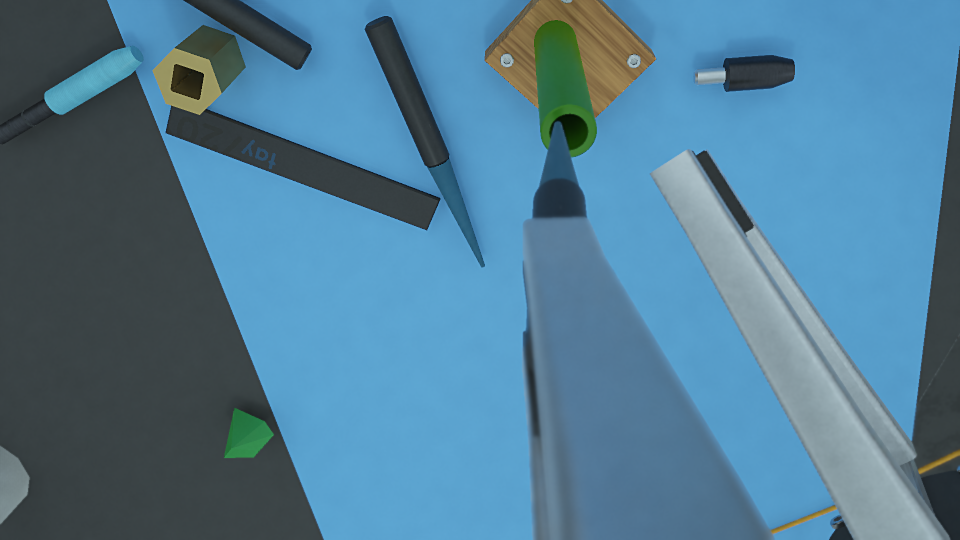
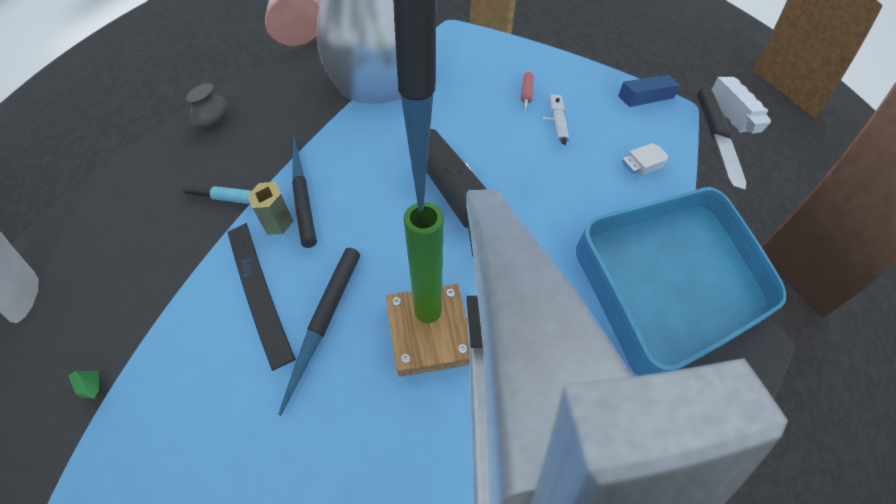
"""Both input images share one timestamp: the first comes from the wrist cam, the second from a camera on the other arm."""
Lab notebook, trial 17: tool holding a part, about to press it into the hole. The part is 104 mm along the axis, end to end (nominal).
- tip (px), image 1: (557, 124)
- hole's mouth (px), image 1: (568, 132)
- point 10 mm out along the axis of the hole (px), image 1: (571, 147)
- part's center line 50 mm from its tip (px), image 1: (559, 203)
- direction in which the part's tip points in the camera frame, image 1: [0.08, -0.47, 0.88]
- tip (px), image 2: (421, 209)
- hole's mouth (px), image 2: (423, 217)
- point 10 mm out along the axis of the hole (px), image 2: (422, 199)
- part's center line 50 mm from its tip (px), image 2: (416, 87)
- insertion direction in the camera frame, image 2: [-0.02, 0.54, 0.84]
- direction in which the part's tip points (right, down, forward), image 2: [-0.02, 0.60, 0.80]
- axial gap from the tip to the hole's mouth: 0.2 mm
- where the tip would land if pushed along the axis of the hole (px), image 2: (421, 209)
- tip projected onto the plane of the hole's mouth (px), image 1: (557, 124)

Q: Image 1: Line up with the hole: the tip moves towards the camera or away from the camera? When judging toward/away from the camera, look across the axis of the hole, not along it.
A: away

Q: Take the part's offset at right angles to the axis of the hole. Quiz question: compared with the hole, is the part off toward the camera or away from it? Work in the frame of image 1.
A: Toward it

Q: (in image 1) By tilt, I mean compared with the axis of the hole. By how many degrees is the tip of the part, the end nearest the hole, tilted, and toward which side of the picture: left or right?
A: 2° to the right

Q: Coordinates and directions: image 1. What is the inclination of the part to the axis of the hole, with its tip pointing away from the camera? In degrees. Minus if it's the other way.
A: 4

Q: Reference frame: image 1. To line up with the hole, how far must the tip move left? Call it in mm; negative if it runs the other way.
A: -2.4

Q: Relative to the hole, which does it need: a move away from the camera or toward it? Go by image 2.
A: toward
